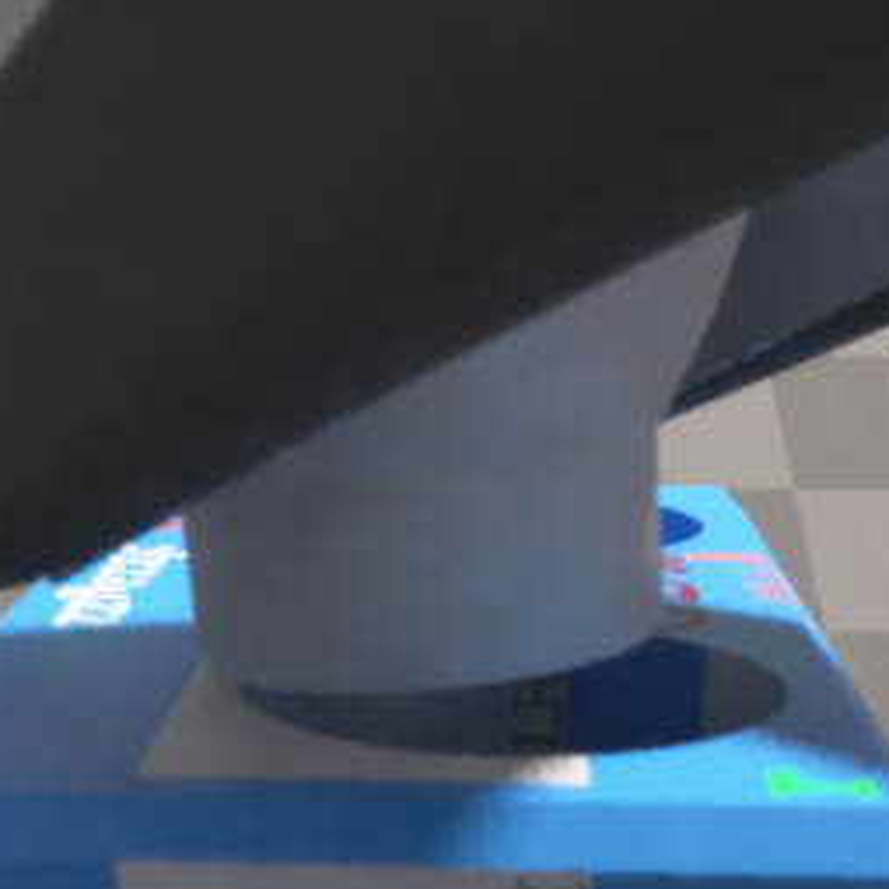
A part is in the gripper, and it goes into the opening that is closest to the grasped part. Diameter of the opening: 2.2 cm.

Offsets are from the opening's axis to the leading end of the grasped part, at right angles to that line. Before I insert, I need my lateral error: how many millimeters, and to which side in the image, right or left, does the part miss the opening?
3.4 mm, left

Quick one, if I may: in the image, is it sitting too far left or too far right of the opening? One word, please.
left

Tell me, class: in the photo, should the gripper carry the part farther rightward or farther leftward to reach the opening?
It should carry it farther rightward.

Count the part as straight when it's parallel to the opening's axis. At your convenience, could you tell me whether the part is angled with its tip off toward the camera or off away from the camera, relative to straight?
Toward

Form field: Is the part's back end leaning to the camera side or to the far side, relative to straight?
The back end leans 2° to the far side.

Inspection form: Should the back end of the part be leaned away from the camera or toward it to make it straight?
The back end should be leaned 2° toward the camera.

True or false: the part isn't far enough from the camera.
False

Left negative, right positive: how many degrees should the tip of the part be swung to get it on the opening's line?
-5°
